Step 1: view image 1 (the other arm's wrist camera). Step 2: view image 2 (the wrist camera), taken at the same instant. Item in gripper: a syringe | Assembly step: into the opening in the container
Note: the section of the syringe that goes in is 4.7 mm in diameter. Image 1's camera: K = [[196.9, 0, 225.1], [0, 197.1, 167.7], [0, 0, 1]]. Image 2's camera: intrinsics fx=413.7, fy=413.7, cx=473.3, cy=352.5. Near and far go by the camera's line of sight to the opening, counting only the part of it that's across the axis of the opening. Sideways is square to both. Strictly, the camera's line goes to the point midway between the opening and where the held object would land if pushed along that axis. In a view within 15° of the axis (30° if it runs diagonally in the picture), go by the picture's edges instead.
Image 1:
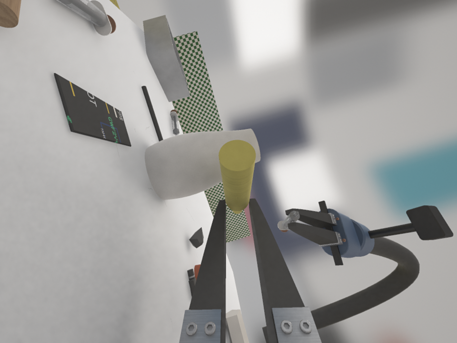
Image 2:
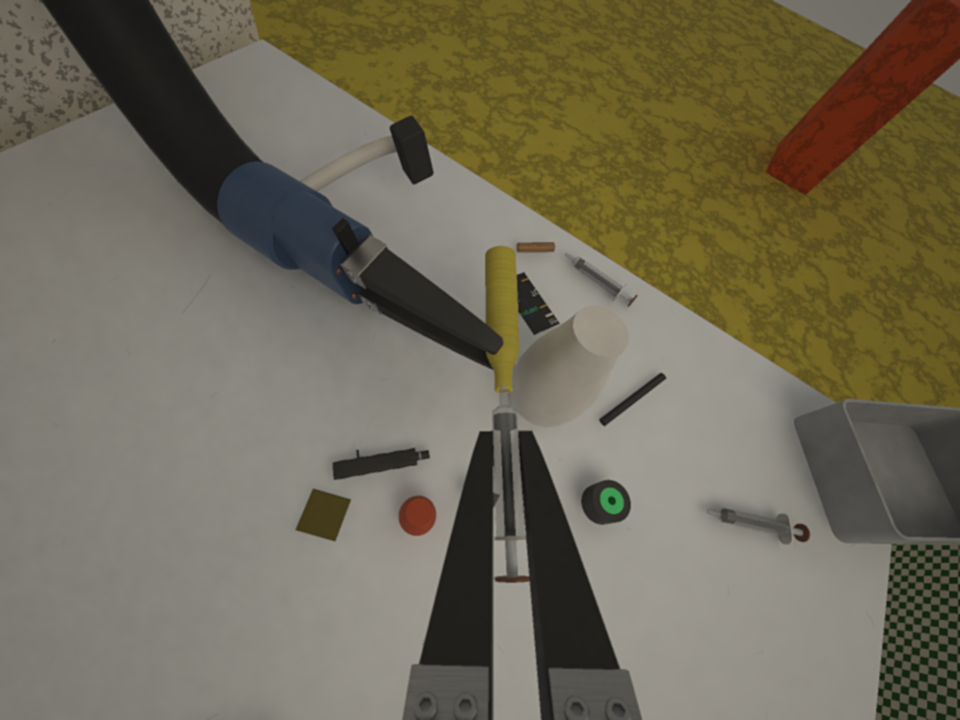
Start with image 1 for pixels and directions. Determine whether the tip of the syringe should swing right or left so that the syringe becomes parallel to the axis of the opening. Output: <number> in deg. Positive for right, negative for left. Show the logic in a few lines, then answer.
Tip at x=297, y=212
50 mm back along its center line: x=288, y=222
If it were straight, that would be at x=287, y=223
The difference has a component of 0.2 px right
At about 0.77 px/mm, that's 0.2 / 0.77 = 0.3 mm
Its tail end leans asin(0.3 / 50) = 0° that way
Answer: 0
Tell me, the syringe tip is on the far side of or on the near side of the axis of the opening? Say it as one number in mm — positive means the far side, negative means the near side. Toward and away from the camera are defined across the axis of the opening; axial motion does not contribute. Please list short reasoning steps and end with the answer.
Image 1: tip at x=297, y=212, opening at x=237, y=208
Image 2: tip at x=503, y=386, opening at x=503, y=390
Let g be the gap along the axis, d the offset away from image 1's camera, and s the offset to the right in image 1
s ≈ 61.8 mm
In image 1 it looks 3.8 mm out along the axis: 0.31 g - 0.85 d + 0.43 s = 3.8
In image 2 it looks -2.2 mm out along the axis: 0.95 g - 0.15 d - 0.27 s = -2.2
Solving: g = 20.7 mm, d = 34.3 mm
Answer: 34.3
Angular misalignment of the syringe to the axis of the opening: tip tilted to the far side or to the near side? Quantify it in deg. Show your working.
Tip at x=297, y=212
50 mm back along its center line: x=288, y=222
If it were straight, that would be at x=287, y=223
The difference has a component of 1.0 px to the far side
At about 0.68 px/mm, that's 1.0 / 0.68 = 1.5 mm
Its tail end leans asin(1.5 / 50) = 2° that way, so its tip points to the near side
Answer: near side, 2 degrees
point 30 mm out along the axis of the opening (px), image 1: x=237, y=216
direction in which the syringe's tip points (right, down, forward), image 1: [-0.07, -0.47, -0.88]
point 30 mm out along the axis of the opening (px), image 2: x=504, y=436
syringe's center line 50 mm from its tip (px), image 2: x=508, y=494
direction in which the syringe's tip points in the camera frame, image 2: [-0.02, -0.91, 0.41]
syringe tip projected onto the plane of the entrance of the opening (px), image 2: x=502, y=348
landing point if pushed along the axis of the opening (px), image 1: x=302, y=207
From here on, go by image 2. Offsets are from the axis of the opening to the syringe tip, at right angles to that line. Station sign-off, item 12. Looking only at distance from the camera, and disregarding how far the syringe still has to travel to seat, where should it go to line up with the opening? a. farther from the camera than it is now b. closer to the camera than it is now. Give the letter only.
a
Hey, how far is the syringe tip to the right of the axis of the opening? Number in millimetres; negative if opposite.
-0.1
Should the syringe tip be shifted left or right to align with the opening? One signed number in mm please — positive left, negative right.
-0.1
